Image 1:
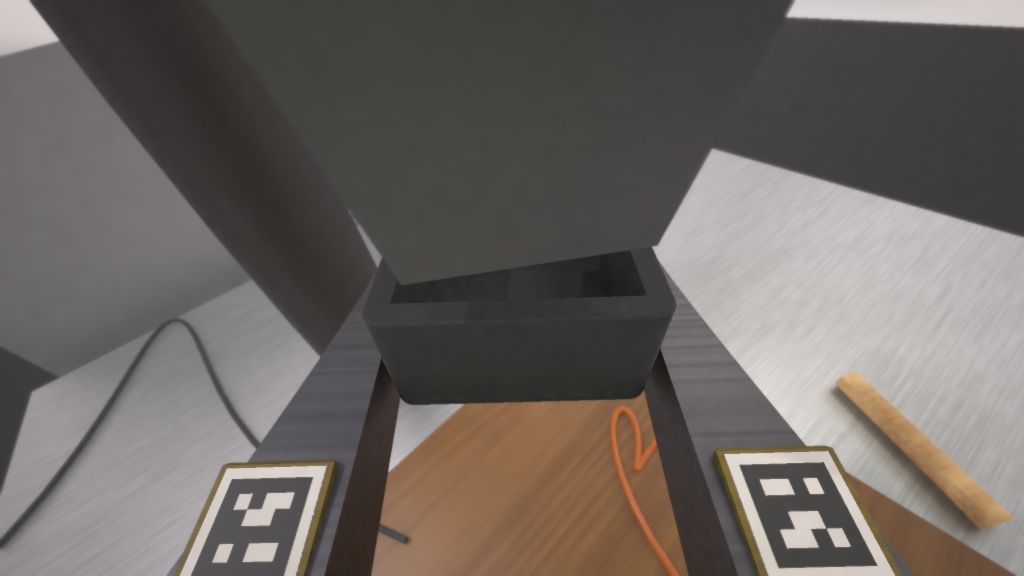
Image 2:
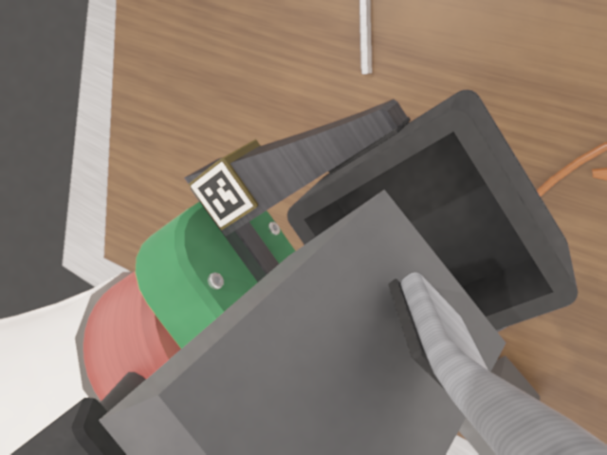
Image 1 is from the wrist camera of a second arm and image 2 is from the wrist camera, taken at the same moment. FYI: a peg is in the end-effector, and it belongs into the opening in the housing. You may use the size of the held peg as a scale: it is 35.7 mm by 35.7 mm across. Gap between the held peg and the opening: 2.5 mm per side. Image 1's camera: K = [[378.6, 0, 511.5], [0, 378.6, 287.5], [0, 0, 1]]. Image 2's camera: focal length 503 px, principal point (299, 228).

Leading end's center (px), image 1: (511, 168)
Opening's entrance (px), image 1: (515, 224)
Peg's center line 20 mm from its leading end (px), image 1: (503, 37)
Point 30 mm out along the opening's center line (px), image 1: (509, 48)
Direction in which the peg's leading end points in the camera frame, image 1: [0.04, 0.44, 0.90]
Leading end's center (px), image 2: (383, 293)
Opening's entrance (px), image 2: (420, 253)
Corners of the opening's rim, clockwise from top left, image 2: (303, 219), (453, 131), (553, 292), (393, 350)
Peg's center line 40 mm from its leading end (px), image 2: (259, 438)
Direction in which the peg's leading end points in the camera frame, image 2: [0.60, -0.50, 0.63]
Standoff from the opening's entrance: 15 mm
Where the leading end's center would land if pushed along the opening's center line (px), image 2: (397, 262)
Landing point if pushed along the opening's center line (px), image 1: (514, 243)

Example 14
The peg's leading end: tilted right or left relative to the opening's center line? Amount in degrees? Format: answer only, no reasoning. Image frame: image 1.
Right, 1°

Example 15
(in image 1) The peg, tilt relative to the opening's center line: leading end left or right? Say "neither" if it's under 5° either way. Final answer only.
neither

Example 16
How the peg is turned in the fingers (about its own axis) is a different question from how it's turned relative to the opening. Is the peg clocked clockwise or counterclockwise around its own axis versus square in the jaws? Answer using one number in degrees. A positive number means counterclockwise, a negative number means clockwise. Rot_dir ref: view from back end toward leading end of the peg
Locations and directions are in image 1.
-2

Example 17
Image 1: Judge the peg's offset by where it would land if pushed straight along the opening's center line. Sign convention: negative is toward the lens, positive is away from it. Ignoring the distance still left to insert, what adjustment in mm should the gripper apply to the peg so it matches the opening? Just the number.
6

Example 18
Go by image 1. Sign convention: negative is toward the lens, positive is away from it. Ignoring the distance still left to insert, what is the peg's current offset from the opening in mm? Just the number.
-6

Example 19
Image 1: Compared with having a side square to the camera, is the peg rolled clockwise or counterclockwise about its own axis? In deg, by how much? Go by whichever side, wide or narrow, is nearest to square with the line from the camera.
Counterclockwise, 6°

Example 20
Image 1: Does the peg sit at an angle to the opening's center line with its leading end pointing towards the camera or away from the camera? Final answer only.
Away

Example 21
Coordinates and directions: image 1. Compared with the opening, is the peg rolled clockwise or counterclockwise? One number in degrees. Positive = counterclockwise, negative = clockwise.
+7

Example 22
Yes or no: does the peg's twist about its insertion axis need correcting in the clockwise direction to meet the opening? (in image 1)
Yes

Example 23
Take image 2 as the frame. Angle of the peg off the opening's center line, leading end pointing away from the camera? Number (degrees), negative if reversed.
-15

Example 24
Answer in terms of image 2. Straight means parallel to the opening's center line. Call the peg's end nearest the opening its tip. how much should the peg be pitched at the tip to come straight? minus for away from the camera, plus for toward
-15°

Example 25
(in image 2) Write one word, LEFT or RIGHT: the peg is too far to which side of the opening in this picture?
LEFT

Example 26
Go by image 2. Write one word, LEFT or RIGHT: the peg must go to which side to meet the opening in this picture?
RIGHT
